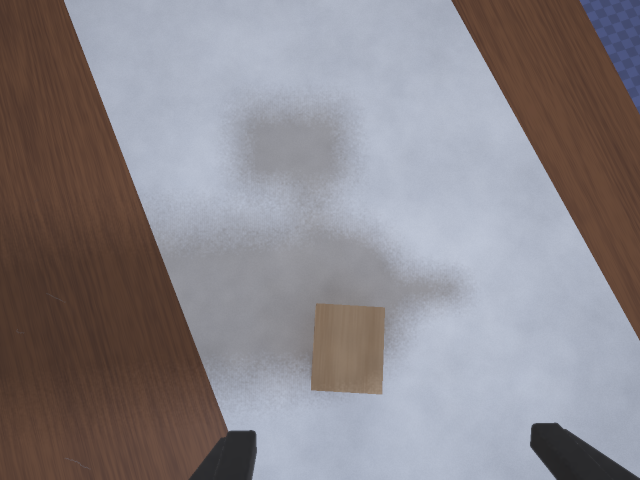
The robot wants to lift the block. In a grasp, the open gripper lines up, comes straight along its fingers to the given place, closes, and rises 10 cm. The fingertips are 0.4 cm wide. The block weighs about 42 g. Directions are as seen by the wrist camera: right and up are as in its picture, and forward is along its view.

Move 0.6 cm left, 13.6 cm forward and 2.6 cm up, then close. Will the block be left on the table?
Yes

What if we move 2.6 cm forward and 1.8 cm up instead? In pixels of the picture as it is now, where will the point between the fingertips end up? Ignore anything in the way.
[380, 345]

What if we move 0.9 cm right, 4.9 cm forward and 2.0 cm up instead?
[396, 325]

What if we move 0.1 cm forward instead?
[393, 436]

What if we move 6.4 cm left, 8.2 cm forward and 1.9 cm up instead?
[220, 315]
